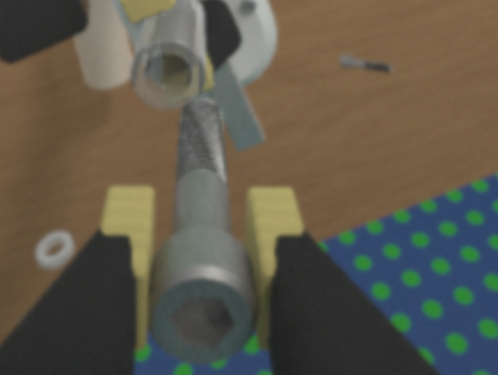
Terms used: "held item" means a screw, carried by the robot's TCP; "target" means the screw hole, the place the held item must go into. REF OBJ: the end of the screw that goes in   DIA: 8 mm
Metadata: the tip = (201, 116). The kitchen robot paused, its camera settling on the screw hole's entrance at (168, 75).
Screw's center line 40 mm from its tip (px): (202, 296)
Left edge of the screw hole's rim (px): (144, 74)
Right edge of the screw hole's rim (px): (191, 77)
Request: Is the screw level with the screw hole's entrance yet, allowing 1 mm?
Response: Yes
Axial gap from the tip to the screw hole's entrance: 0 mm
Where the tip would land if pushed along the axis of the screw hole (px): (201, 116)
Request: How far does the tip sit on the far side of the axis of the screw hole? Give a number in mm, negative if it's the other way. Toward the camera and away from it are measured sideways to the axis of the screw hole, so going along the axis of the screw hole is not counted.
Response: +8
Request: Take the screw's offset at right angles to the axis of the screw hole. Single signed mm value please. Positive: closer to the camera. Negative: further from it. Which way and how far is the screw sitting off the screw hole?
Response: -8
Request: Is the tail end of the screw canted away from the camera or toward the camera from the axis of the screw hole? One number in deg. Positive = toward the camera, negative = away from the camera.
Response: 0
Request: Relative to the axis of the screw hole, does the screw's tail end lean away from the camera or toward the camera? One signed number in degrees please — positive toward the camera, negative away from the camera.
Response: 0
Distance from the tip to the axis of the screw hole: 10 mm
